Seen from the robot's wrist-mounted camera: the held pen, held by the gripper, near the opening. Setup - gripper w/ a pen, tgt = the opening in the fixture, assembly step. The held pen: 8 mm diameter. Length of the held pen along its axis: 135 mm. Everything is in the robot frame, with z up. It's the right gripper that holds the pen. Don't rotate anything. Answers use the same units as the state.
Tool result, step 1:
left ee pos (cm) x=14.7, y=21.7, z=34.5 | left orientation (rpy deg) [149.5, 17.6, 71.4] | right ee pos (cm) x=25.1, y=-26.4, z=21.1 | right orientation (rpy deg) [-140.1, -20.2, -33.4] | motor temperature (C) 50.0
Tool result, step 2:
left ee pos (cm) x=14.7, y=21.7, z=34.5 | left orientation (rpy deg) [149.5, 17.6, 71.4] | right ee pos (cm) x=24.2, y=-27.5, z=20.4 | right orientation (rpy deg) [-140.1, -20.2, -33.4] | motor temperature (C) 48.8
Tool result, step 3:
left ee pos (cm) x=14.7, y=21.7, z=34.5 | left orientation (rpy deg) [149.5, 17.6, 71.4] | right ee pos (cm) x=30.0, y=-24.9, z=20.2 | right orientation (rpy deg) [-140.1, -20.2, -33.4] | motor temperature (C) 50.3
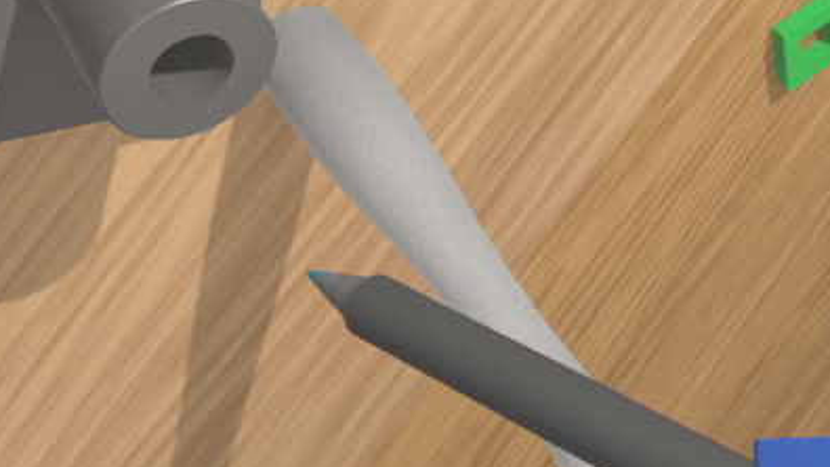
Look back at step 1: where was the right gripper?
x=25.1, y=-26.4, z=21.1

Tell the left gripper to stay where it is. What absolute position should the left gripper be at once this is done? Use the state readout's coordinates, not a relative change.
x=14.7, y=21.7, z=34.5
